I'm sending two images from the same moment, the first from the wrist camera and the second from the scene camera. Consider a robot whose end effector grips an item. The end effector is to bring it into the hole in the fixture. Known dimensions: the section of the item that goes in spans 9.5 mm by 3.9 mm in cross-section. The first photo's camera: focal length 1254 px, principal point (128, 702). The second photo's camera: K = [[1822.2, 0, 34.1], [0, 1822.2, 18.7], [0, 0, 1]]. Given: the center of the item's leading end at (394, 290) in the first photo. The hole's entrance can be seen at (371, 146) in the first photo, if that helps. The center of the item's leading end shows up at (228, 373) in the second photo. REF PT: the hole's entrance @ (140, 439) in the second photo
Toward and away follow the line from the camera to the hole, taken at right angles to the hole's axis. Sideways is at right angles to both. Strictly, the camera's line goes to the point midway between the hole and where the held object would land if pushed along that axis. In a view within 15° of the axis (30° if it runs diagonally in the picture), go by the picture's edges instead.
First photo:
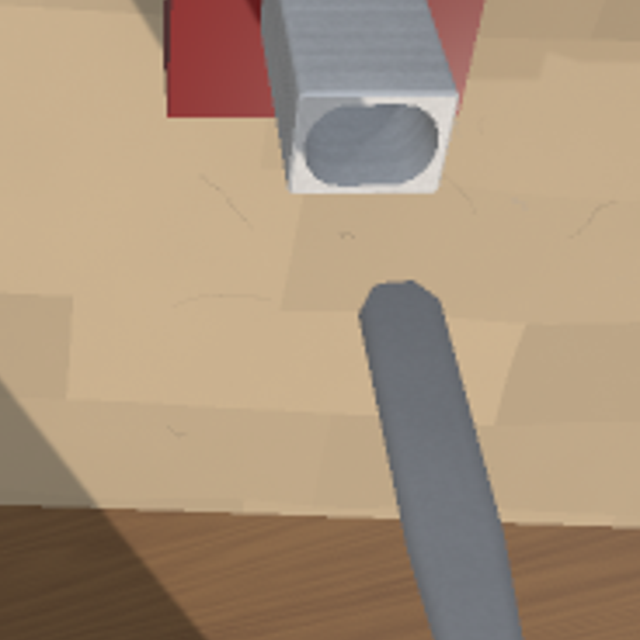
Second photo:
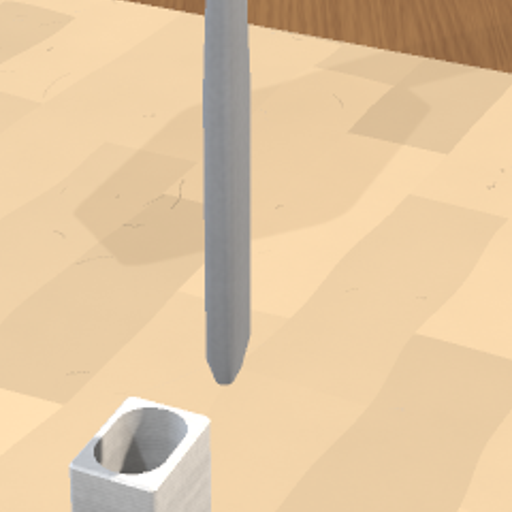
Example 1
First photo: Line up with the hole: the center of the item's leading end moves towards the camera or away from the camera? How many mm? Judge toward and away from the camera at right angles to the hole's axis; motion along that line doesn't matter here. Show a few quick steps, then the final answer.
The first photo: leading end at (394, 290), hole at (371, 146)
The second photo: leading end at (228, 373), hole at (140, 439)
Let g be the gap along the axis, d the offset away from the first photo's camera, and s the offset to the right in the first photo
s ≈ -1.2 mm
In the first photo it looks 15.9 mm out along the axis: 0.53 g + 0.85 d + 0.01 s = 15.9
In the second photo it looks 8.2 mm out along the axis: 0.82 g - 0.06 d + 0.57 s = 8.2
Solving: g = 11.7 mm, d = 11.4 mm
Answer: towards, 11.4 mm
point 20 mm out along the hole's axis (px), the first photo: (396, 248)
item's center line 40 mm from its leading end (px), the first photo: (454, 537)
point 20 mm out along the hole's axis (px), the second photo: (137, 308)
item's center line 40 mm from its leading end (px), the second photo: (226, 87)
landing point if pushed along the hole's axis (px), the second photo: (228, 449)
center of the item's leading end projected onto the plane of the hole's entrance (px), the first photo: (381, 232)
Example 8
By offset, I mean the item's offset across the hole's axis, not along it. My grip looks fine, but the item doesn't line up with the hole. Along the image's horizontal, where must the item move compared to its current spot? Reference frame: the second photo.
To the left of it.
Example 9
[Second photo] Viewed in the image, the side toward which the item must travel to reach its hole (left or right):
Left
